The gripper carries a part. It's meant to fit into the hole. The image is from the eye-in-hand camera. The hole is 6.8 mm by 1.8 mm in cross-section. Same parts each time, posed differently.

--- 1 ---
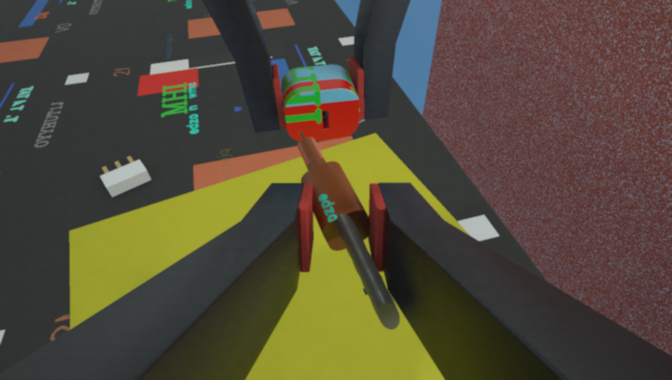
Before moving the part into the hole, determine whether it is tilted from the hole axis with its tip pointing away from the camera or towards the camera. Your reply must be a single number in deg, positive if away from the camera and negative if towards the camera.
-2.0
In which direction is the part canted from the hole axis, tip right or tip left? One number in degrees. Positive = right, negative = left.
-9.8
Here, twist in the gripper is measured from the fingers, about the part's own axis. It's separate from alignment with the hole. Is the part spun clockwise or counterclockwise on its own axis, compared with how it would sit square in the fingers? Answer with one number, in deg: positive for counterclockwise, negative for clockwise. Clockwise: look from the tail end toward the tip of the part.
16.1
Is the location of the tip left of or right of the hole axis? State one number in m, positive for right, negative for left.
-0.0078
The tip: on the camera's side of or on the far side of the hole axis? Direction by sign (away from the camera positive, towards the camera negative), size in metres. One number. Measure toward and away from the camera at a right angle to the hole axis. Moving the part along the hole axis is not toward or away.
-0.0019

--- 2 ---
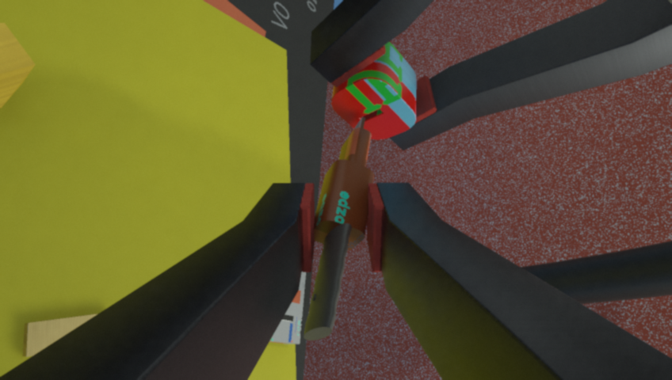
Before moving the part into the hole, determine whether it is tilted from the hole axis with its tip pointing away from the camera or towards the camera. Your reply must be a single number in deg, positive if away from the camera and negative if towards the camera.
5.1
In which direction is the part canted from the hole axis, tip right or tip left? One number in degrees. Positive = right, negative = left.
3.8
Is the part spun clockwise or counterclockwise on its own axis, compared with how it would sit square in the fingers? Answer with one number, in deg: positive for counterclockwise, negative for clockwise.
-22.5
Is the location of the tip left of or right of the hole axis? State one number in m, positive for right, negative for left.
-0.0032
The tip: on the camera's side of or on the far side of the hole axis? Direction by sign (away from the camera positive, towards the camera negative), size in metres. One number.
0.0026

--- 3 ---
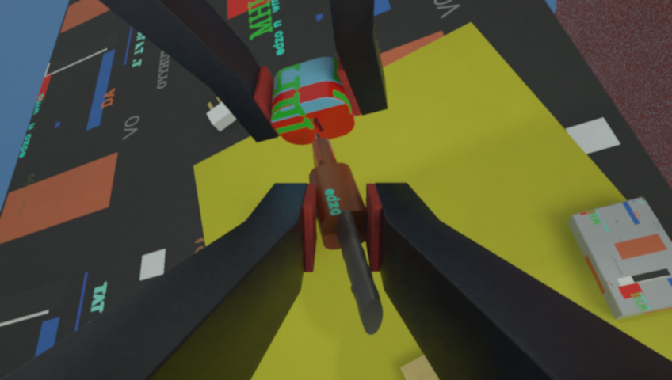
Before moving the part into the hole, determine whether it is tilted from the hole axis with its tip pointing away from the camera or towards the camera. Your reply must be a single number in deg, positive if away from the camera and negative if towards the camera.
19.0
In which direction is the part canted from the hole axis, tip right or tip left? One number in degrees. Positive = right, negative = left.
-9.6
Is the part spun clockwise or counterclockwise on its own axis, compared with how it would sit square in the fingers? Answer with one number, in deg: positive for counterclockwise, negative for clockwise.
2.2
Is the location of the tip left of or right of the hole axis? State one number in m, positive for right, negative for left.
-0.0001
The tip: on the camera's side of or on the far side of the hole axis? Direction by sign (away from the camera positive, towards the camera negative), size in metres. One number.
0.0025

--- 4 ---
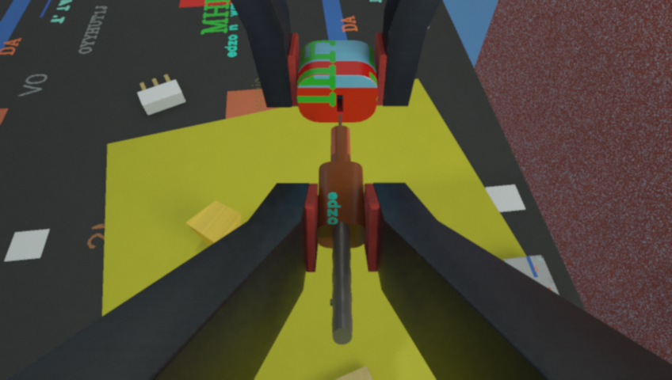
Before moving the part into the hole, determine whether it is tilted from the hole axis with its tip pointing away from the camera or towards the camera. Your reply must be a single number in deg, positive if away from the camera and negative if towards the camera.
0.0
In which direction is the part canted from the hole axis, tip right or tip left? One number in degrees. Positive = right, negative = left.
0.0
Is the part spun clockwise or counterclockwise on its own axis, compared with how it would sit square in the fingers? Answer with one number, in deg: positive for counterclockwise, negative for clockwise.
0.0
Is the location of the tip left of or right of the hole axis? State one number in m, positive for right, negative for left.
0.0000
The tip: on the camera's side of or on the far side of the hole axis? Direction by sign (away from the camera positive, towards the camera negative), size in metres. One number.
0.0000

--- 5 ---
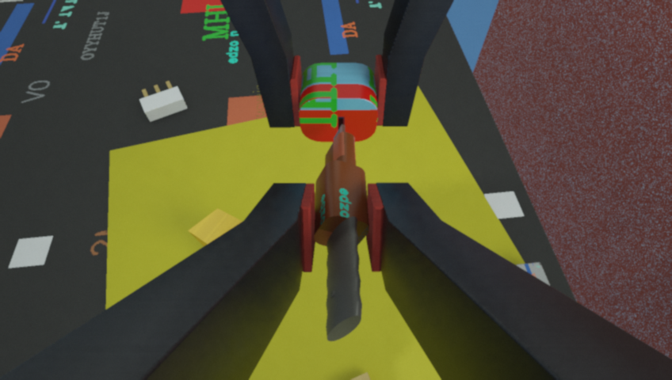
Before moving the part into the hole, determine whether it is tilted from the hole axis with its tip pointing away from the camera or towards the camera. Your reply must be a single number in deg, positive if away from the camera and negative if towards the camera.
7.7
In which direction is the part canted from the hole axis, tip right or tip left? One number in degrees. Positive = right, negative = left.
-0.5
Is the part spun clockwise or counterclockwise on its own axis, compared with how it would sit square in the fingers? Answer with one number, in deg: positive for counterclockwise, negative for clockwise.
-24.4
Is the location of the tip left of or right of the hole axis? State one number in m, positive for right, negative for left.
-0.0006
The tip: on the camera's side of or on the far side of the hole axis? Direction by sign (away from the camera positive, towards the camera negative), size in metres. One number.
-0.0019

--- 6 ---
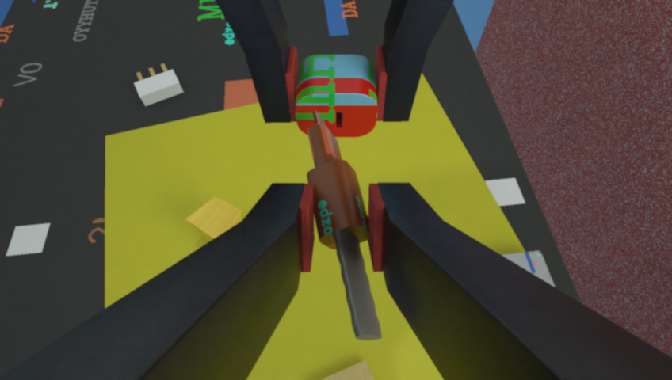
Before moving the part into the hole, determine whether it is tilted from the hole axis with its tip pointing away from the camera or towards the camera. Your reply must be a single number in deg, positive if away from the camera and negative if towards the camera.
-2.9
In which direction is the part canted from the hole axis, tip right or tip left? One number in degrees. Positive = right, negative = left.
-11.5
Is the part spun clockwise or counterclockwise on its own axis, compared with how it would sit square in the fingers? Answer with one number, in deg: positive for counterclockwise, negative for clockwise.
23.3
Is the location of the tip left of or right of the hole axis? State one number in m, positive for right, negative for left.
-0.0060
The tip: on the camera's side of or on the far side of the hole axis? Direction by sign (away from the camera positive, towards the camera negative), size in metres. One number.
-0.0046

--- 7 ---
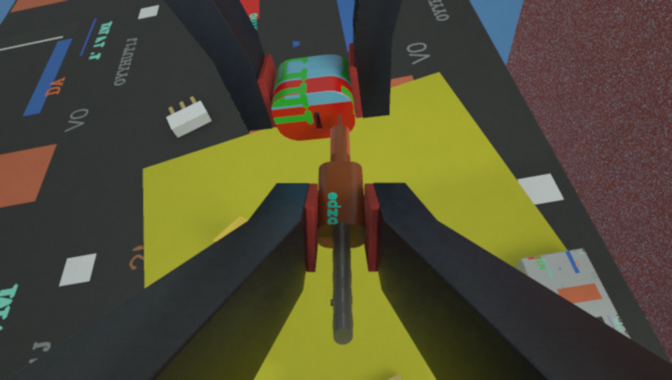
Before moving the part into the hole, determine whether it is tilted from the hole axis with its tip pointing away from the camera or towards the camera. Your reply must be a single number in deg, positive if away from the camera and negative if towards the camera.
-0.1
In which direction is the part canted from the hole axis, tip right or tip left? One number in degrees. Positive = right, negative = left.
-0.2
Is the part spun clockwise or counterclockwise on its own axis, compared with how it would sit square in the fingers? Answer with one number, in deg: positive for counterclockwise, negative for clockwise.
0.0
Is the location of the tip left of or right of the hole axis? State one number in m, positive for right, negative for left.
0.0064
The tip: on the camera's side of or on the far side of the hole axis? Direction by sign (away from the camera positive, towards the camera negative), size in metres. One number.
-0.0015
